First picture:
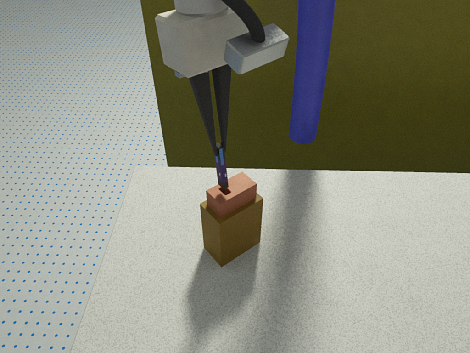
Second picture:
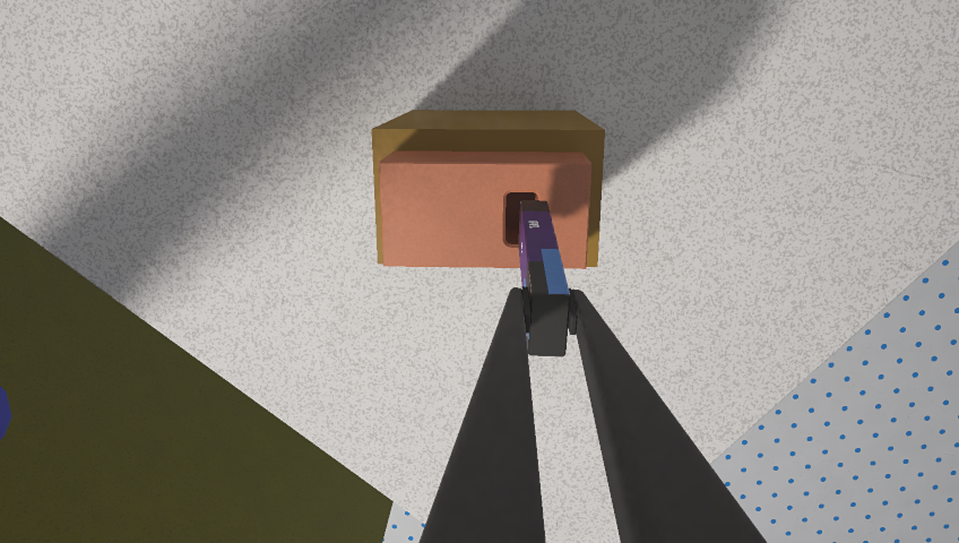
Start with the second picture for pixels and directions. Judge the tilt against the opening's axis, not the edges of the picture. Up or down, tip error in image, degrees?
Up 6°
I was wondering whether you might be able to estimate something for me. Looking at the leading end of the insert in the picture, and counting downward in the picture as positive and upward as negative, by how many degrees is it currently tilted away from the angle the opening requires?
-6°
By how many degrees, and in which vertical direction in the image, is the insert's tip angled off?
6° up
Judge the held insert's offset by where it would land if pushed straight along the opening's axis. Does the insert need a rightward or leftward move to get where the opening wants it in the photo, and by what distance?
Leftward, 3.2 mm
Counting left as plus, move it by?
3.2 mm
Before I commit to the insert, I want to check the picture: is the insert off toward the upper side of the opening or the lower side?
It's off toward the upper side in the picture.
